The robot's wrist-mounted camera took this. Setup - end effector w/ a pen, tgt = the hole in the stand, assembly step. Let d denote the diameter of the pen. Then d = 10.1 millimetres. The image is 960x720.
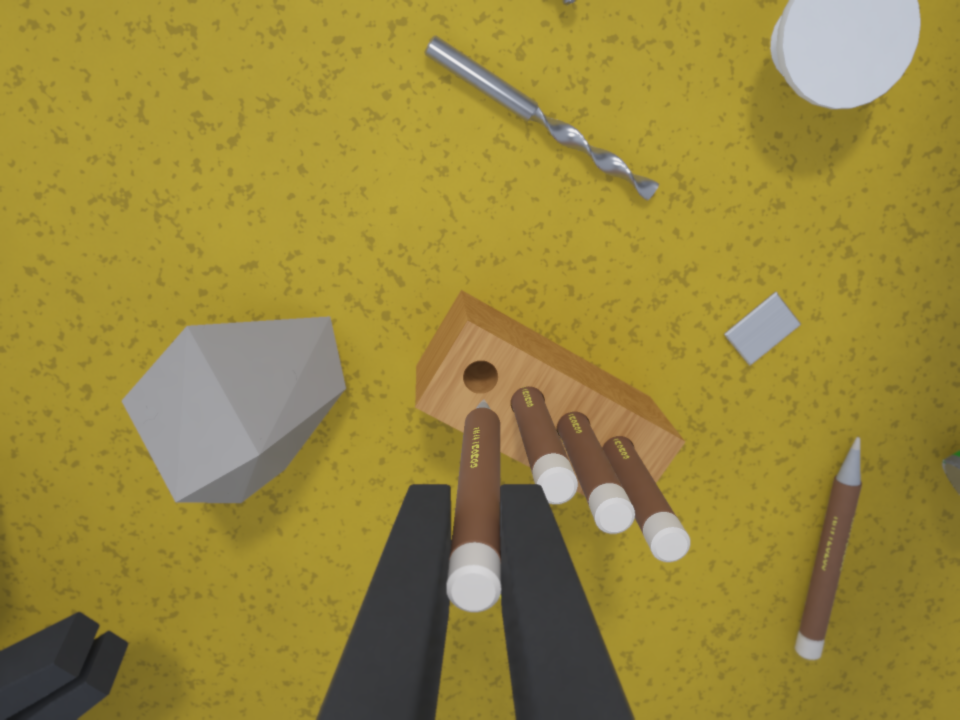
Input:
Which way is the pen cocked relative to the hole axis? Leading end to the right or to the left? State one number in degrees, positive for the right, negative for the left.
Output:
5
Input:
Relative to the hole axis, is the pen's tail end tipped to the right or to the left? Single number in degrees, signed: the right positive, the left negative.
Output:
-5
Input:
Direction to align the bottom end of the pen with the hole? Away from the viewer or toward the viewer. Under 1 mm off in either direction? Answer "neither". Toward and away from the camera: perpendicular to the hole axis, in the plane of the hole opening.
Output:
toward
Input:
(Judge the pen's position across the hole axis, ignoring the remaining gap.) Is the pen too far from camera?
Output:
Yes
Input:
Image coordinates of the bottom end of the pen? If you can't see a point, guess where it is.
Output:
(483, 401)
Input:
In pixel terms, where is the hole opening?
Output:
(480, 377)
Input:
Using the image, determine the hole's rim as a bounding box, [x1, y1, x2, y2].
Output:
[463, 360, 498, 393]
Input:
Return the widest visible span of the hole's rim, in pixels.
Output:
35
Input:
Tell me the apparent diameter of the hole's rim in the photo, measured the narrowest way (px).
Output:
33
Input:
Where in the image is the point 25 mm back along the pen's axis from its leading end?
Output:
(481, 434)
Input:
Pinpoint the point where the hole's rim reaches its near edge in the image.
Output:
(477, 360)
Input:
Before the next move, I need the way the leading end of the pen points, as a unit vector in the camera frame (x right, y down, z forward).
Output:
[0.03, -0.31, 0.95]
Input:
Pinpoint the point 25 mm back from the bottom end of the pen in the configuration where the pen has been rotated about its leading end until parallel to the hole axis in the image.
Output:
(490, 433)
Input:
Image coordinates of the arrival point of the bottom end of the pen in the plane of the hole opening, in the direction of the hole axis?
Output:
(481, 392)
